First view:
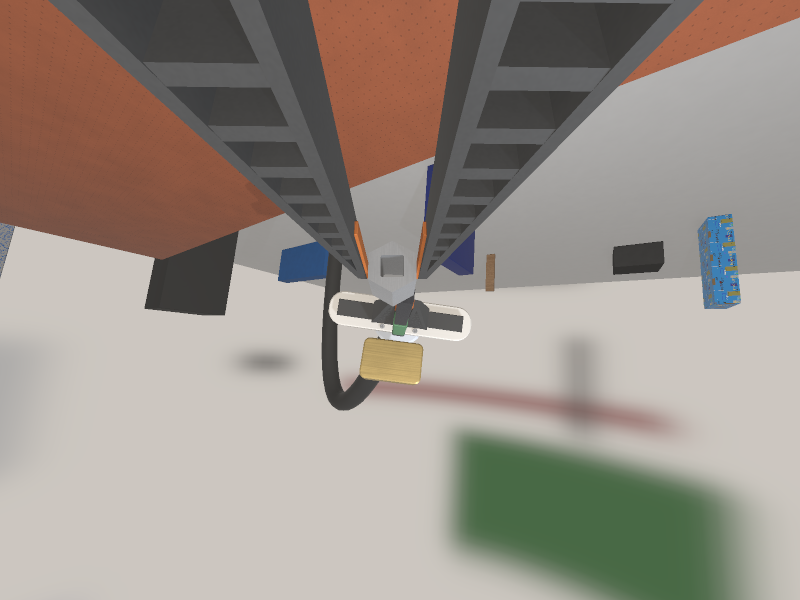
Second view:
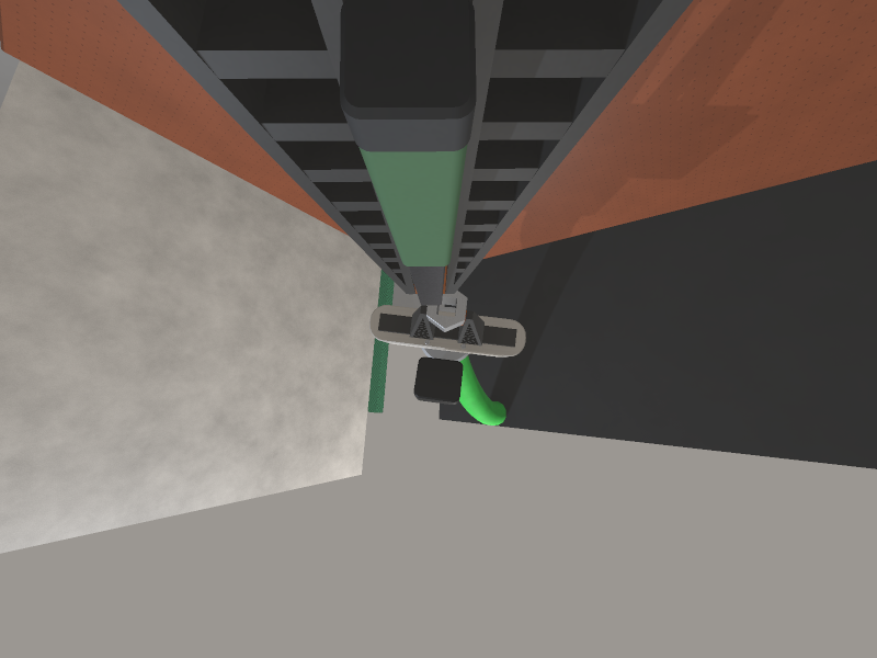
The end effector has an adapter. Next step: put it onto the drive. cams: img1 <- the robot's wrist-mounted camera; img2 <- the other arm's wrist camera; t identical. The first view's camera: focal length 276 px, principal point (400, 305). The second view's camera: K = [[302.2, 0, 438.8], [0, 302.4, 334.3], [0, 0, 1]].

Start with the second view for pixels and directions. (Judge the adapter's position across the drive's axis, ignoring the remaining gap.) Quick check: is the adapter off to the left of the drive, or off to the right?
It's off to the right.
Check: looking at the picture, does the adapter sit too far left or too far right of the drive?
Too far right
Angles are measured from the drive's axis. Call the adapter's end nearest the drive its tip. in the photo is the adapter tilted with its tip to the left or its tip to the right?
left
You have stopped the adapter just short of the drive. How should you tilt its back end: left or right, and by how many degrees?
Left, 2°
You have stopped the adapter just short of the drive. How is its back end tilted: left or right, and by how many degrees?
Right, 2°
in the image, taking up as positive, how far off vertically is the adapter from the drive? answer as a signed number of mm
-2 mm
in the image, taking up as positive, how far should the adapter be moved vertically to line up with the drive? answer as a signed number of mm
+2 mm
